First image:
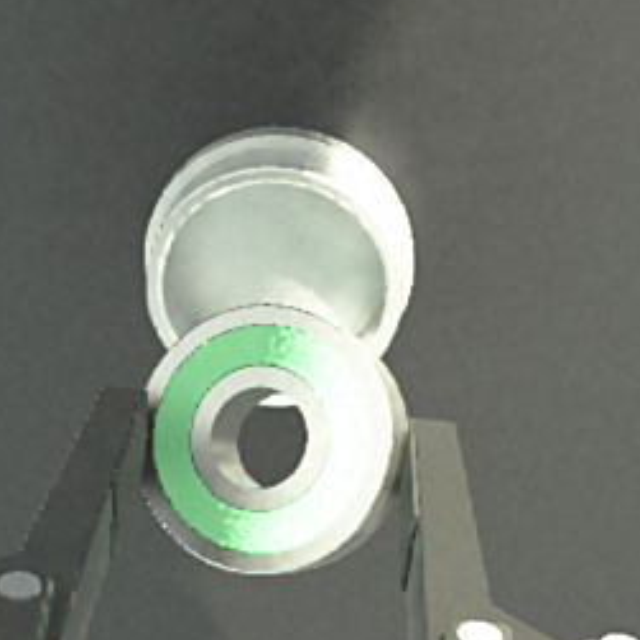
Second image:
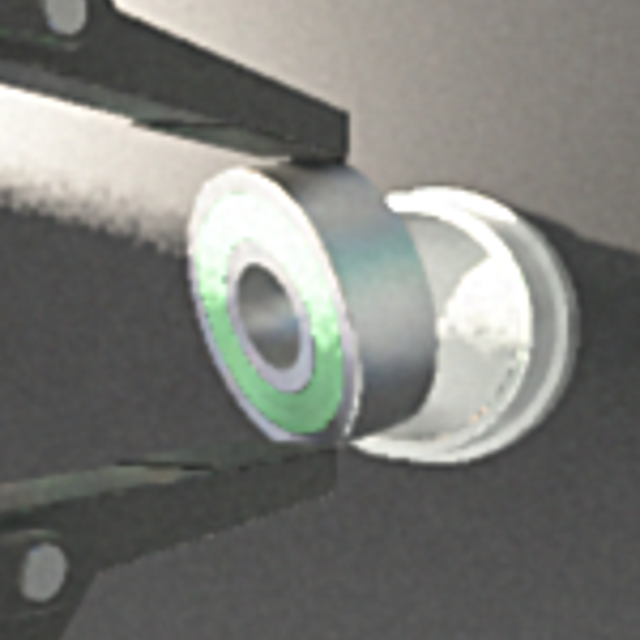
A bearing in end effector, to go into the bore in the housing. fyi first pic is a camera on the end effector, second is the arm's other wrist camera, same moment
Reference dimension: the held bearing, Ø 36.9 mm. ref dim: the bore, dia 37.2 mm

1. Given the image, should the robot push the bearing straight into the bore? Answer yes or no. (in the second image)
No. Swing the bearing's tail end 17° toward the top of the picture and 31° nearer to the camera, pivoting on its leading end. Move the bearing 4 mm toward the bottom of the picture and 9 mm further from the camera. Then slide it straight in.
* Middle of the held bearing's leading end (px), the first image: [283, 443]
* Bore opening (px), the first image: [273, 292]
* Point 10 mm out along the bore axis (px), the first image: [269, 315]
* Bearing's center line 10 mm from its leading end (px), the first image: [261, 438]
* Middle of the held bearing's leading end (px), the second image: [349, 295]
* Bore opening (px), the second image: [403, 326]
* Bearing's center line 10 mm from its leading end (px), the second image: [278, 314]
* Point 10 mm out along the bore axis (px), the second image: [373, 326]
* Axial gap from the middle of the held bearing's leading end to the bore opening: 35 mm
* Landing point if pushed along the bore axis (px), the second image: [457, 301]
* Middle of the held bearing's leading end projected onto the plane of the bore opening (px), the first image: [295, 344]

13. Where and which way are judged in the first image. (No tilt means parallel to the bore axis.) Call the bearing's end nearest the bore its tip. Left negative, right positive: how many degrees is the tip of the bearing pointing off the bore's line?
18°

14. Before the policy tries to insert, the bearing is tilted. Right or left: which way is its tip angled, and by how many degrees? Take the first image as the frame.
Right, 18 degrees
